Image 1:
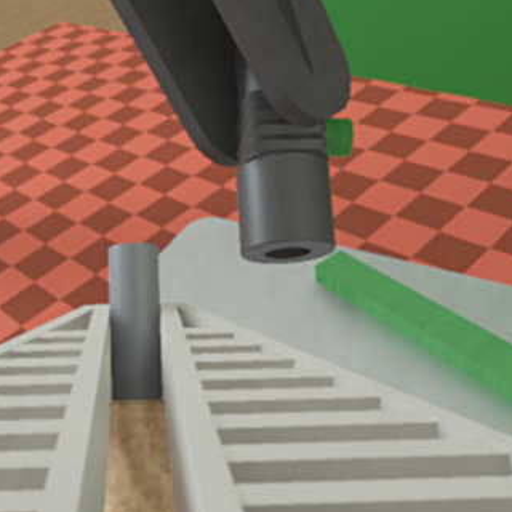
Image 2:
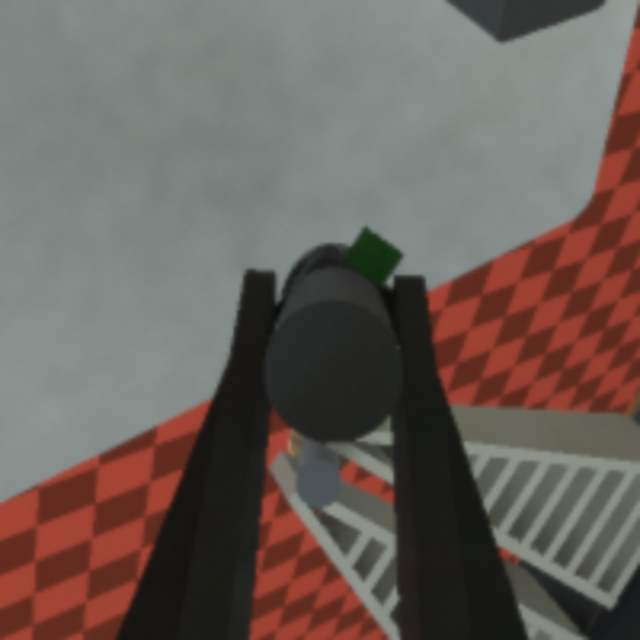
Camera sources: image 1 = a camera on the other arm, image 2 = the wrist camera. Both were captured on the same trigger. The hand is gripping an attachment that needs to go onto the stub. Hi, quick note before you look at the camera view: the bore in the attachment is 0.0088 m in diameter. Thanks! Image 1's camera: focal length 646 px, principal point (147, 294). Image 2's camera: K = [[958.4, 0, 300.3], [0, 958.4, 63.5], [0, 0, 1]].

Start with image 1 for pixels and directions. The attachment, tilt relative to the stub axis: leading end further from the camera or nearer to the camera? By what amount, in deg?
0°
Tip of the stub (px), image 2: (318, 484)
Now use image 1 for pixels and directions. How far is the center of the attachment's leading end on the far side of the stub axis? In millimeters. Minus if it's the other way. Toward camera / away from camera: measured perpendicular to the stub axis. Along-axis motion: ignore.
19.8
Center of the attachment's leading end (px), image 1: (287, 253)
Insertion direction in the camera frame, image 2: [0.04, 0.11, 0.99]
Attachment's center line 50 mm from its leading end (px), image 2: (333, 345)
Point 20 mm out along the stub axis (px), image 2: (315, 526)
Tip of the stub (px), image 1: (133, 249)
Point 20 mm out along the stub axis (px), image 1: (130, 134)
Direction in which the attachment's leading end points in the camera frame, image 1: [0.03, 0.98, -0.19]
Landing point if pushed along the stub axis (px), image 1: (288, 268)
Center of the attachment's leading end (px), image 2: (334, 293)
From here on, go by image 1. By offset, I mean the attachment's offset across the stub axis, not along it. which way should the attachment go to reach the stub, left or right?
left
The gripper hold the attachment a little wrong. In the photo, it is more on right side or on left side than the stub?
Right side
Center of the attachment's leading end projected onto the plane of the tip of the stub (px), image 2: (335, 291)
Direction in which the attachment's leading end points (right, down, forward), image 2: [0.04, 0.11, 0.99]
